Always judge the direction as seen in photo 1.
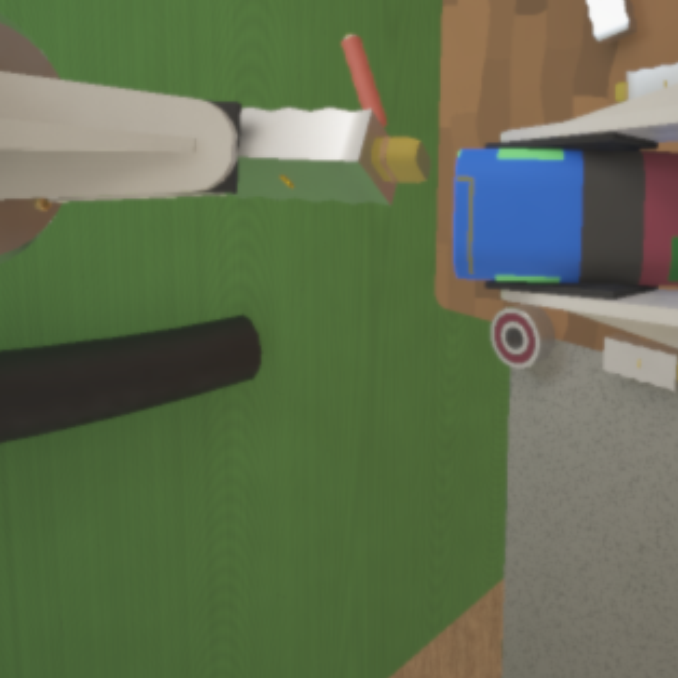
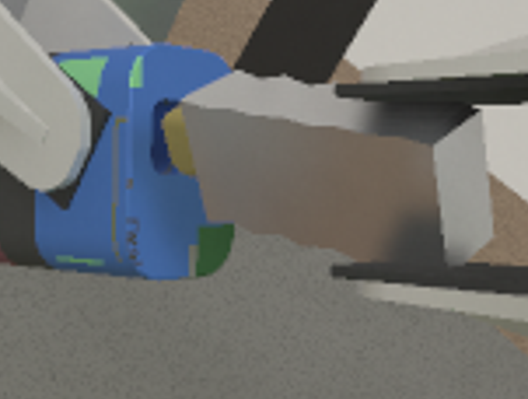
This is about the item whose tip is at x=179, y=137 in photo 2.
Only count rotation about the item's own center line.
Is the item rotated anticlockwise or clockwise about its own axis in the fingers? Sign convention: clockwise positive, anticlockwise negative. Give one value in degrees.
26
